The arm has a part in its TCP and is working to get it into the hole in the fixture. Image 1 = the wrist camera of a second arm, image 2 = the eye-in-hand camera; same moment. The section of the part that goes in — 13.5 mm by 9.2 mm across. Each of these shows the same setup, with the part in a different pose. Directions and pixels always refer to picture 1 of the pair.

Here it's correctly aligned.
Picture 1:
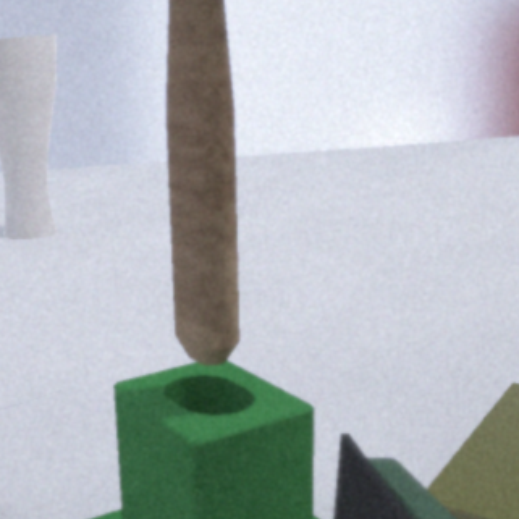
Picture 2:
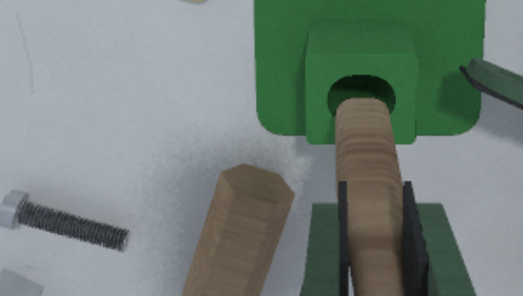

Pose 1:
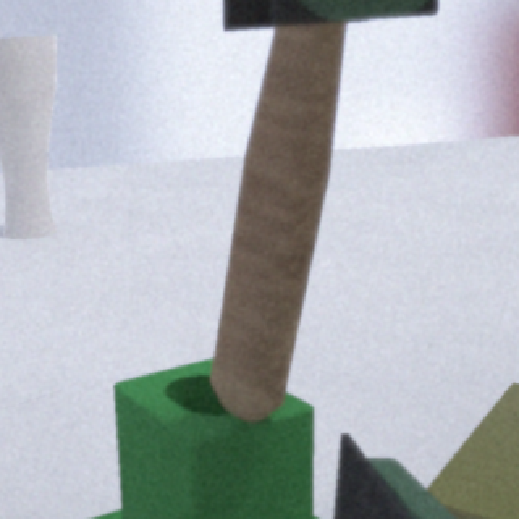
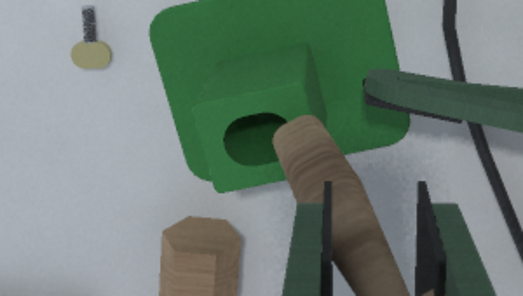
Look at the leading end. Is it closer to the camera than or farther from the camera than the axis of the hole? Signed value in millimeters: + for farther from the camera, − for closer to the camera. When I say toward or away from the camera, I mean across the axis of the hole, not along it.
-8.2
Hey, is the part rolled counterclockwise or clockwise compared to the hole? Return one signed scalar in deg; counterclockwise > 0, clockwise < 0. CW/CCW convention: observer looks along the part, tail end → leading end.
13
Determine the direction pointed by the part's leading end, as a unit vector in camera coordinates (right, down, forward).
[-0.05, 0.90, 0.43]

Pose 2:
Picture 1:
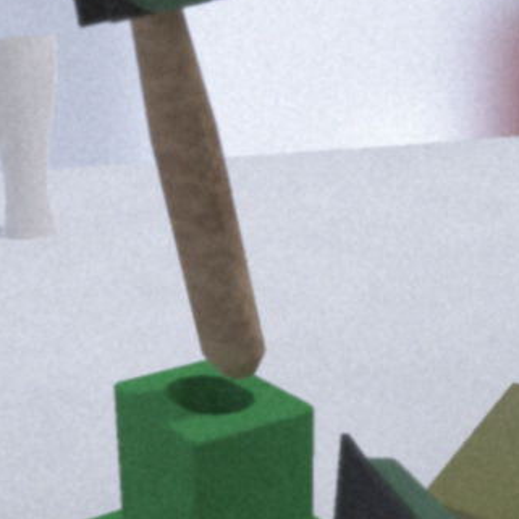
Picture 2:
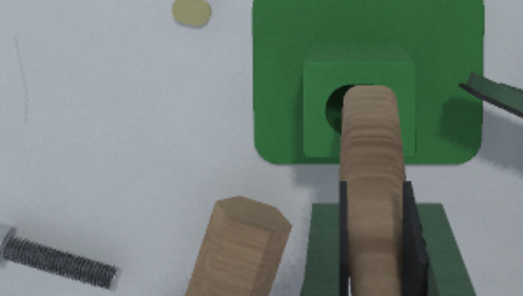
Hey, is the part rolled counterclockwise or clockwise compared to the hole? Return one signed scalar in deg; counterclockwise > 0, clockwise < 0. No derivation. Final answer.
0
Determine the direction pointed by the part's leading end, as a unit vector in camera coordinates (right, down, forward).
[0.26, 0.92, 0.29]

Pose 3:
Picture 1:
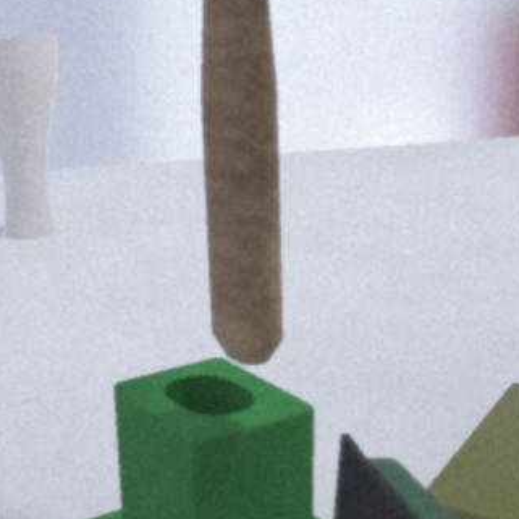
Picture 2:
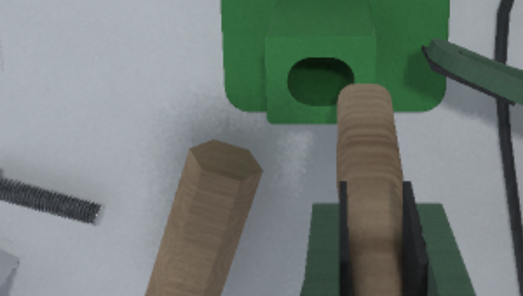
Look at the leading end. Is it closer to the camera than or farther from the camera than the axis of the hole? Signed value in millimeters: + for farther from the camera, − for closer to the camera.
-9.0
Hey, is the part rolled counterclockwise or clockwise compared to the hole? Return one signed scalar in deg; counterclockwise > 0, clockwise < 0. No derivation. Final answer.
0
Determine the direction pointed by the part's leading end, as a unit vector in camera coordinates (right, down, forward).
[0.09, 0.96, 0.25]
